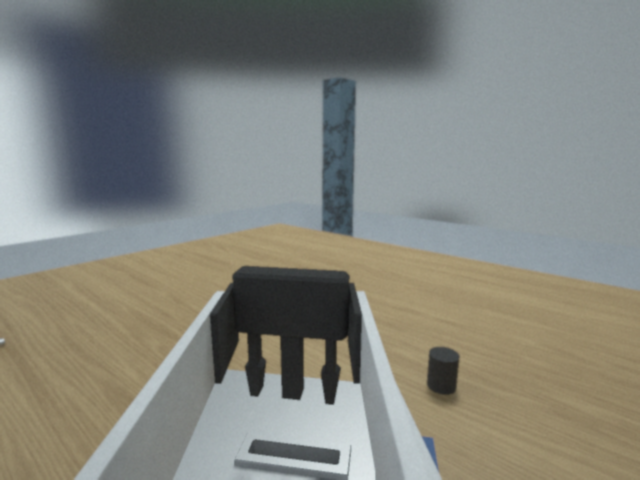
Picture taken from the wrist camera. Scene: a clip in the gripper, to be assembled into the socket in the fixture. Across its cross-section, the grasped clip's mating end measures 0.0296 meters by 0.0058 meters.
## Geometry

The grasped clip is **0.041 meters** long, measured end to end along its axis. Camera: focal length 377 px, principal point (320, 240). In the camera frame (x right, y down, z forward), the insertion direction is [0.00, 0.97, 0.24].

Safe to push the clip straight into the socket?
Yes. It's lined up and straight, so guide it straight in.
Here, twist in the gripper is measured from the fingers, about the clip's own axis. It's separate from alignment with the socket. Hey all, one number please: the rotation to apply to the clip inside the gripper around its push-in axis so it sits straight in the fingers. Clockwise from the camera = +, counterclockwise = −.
-9.3°
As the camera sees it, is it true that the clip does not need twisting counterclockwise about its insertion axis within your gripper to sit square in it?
No
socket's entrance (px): (294, 451)
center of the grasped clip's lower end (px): (293, 394)
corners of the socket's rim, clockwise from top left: (253, 438), (341, 450), (338, 465), (246, 453)
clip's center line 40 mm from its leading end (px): (290, 273)
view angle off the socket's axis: 47.0°
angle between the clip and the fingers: 90.0°
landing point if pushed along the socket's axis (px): (294, 451)
